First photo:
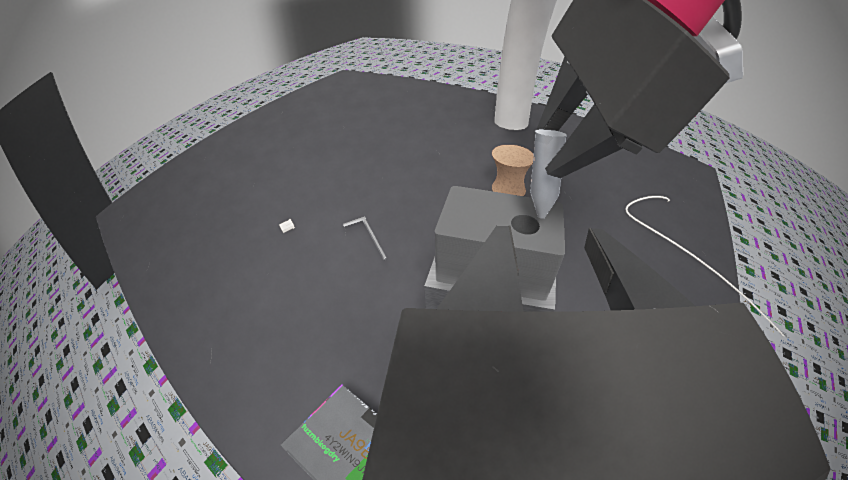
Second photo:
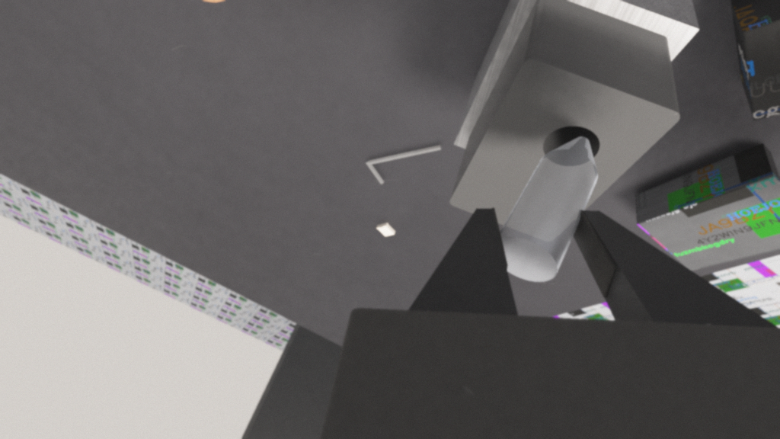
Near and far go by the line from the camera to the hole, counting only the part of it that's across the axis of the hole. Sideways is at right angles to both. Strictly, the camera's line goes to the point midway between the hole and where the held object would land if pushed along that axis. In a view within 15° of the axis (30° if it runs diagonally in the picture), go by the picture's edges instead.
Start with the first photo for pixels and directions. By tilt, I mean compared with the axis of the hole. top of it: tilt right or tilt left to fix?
right
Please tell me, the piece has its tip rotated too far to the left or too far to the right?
Too far to the right.
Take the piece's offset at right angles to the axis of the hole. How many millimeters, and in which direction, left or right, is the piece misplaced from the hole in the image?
10 mm, right
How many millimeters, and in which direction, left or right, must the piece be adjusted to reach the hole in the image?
10 mm, left
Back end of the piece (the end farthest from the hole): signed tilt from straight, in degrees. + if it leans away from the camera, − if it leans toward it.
13°
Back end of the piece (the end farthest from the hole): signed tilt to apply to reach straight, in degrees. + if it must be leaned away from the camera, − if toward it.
-13°
